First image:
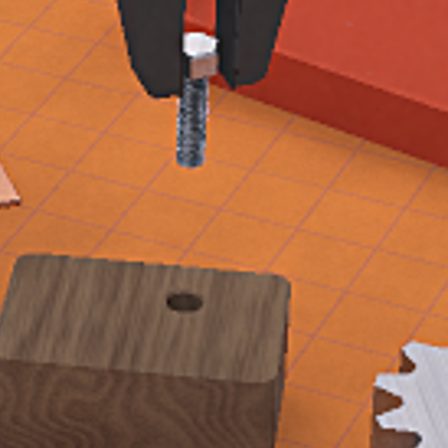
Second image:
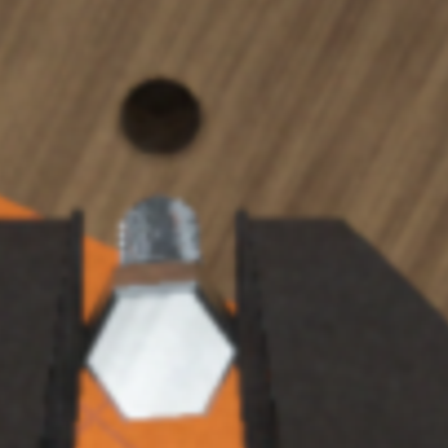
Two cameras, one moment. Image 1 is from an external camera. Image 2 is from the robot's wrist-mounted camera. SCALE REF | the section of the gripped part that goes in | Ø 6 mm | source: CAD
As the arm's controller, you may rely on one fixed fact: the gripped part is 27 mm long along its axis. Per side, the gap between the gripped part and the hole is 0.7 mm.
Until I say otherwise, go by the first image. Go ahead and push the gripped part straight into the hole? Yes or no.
Yes. It's lined up and straight, so guide it straight in.
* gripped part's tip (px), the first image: (190, 161)
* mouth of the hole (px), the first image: (184, 300)
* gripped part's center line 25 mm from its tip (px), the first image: (194, 53)
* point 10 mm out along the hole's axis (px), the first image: (185, 260)
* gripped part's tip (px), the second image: (160, 231)
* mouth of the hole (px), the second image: (160, 118)
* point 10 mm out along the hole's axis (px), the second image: (160, 148)
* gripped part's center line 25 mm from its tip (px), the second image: (160, 343)
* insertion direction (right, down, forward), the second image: [0.00, -0.18, 0.98]
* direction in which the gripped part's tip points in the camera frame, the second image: [0.00, -0.18, 0.98]
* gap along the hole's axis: 34.2 mm
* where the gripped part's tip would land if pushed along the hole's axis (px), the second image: (160, 119)
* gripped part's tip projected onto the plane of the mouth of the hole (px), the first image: (184, 300)
